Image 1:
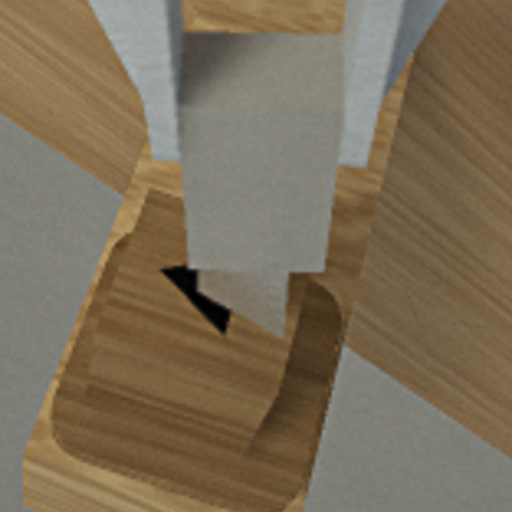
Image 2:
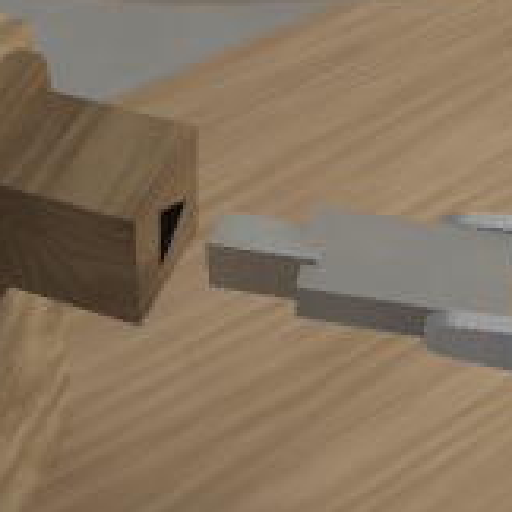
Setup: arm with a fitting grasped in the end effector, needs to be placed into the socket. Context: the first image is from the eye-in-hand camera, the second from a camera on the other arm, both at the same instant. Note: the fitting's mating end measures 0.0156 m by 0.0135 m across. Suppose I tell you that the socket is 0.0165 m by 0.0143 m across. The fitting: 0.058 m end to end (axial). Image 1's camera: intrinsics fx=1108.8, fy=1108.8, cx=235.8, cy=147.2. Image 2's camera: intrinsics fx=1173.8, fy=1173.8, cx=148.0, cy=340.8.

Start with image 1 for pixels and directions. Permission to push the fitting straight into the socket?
No. Tilt the fitting's rear end 10 degrees right, pivoting on its tip. Roll it 13 degrees clockwise, as seen from its rear end. Shift the fitting 7.5 mm left and 4.7 mm away from the camera. Then guide it straight in.
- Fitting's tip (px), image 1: [255, 295]
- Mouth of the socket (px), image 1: [211, 286]
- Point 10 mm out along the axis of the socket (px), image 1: [219, 260]
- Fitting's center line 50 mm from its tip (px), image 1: [260, 108]
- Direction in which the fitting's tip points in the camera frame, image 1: [0.00, 0.57, 0.82]
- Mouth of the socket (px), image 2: [168, 227]
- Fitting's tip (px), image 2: [211, 246]
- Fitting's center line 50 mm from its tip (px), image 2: [466, 285]
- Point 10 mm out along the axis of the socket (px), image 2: [213, 239]
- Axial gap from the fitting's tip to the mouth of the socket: 12.6 mm
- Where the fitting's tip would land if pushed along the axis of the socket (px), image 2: [154, 230]
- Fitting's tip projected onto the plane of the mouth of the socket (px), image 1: [242, 325]
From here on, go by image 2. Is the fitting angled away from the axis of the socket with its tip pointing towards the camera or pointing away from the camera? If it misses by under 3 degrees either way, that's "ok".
Towards
